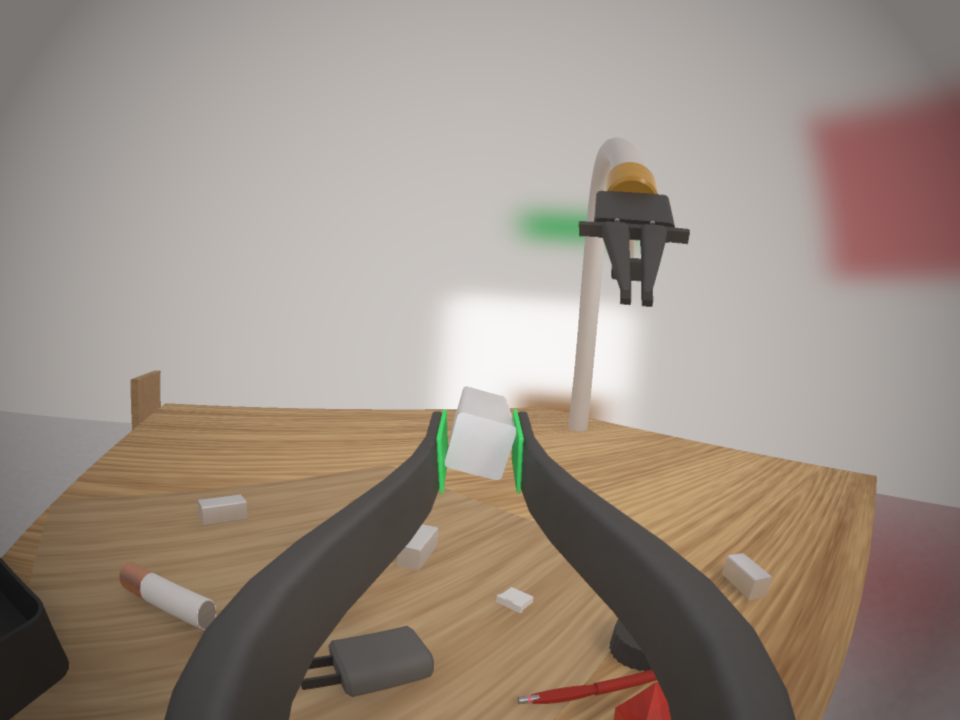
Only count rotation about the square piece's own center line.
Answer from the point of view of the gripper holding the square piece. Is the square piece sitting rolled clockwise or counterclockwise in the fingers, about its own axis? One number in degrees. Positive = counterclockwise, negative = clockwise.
-16
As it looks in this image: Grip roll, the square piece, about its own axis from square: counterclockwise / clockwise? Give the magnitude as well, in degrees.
Clockwise, 16°
